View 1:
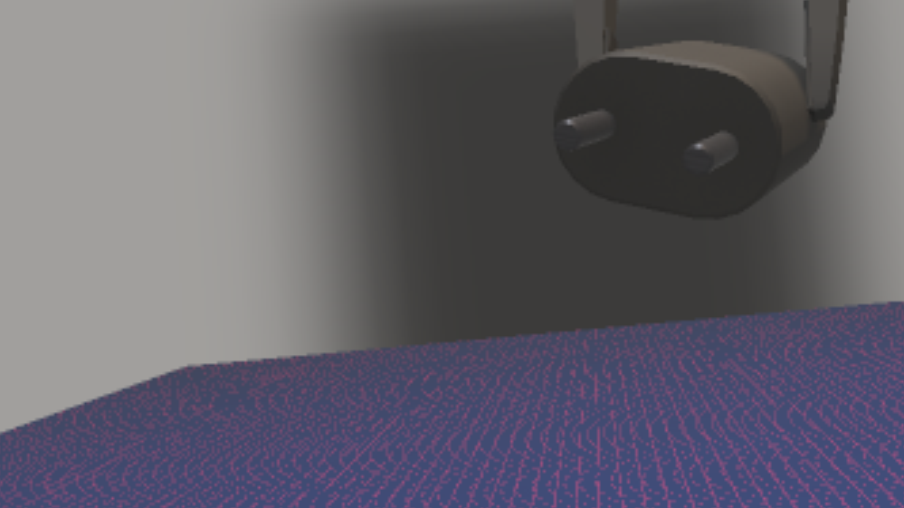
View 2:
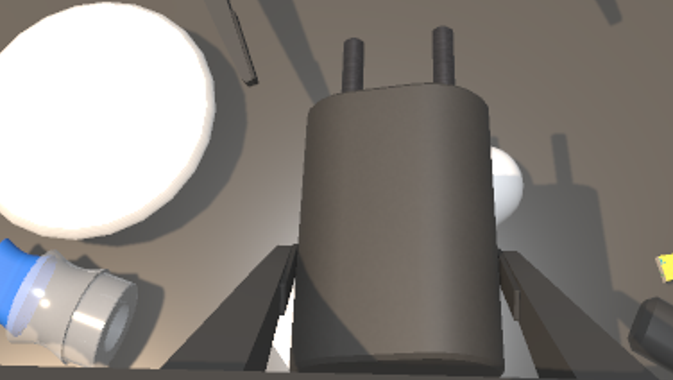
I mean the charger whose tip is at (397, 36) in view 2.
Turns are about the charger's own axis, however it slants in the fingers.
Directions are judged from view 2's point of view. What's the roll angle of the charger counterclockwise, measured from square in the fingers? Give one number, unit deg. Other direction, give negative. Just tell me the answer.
+17
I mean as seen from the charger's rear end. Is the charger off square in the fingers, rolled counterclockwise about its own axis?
yes
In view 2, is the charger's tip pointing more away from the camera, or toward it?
away
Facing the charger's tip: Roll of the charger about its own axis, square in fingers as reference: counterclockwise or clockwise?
clockwise
